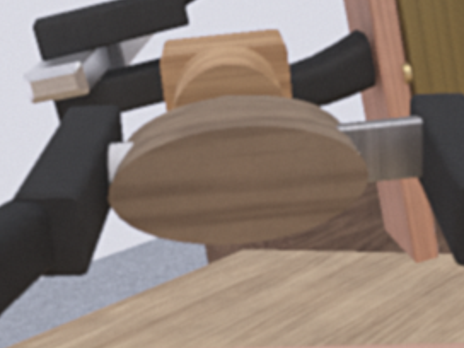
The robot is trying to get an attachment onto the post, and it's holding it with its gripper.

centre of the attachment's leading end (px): (225,75)
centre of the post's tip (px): (53,85)
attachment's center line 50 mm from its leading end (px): (235,166)
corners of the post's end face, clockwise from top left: (26,80), (75,70), (80,90), (32,100)
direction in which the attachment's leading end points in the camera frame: [-0.01, -0.28, 0.96]
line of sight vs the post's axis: 23 deg
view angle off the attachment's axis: 14 deg
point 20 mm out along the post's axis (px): (20,115)
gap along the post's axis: 1.5 mm
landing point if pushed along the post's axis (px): (226,73)
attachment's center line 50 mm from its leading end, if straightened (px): (190,168)
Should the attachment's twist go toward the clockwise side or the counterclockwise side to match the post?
counterclockwise
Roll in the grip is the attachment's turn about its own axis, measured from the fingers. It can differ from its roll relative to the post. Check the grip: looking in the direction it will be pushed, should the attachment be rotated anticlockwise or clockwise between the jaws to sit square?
It should be rotated clockwise between the jaws.
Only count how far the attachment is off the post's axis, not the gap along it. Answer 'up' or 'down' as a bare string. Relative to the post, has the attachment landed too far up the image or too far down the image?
up
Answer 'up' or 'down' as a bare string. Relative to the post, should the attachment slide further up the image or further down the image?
down
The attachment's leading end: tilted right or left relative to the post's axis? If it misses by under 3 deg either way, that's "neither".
left
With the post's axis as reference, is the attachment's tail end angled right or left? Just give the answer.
right
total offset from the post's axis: 34.3 mm
